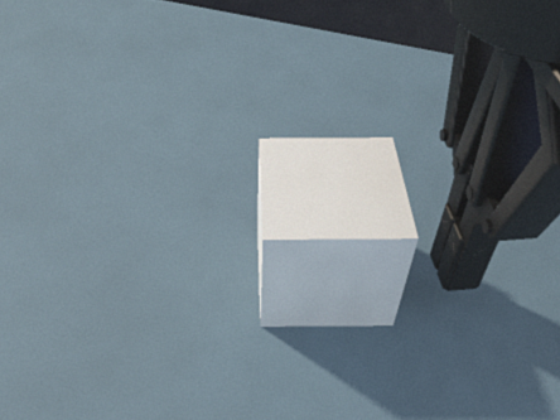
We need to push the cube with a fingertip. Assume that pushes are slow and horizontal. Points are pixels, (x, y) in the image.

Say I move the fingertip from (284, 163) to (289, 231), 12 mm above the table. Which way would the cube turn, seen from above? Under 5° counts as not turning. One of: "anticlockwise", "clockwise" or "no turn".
anticlockwise
